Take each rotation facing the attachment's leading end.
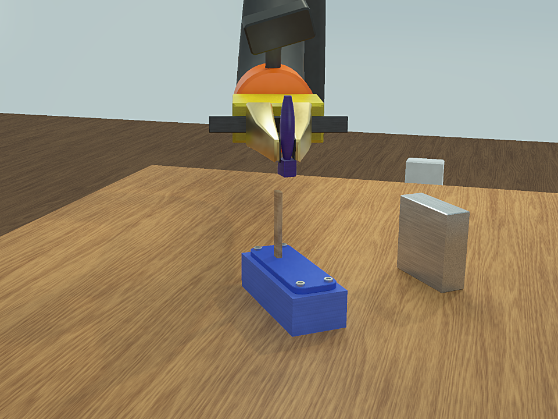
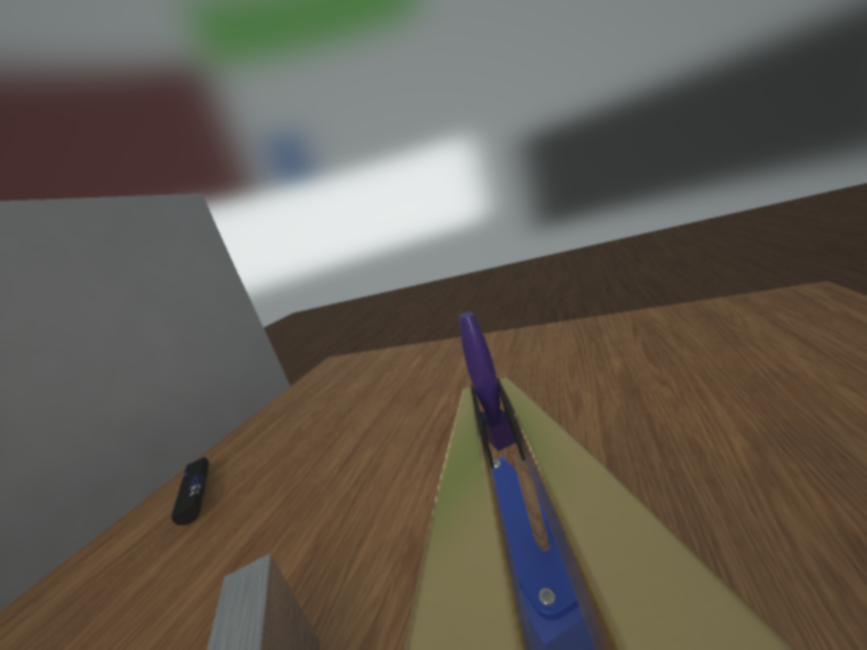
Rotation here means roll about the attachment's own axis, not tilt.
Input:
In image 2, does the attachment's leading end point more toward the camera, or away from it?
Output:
away
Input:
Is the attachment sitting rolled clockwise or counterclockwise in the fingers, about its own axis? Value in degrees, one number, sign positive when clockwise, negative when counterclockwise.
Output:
19
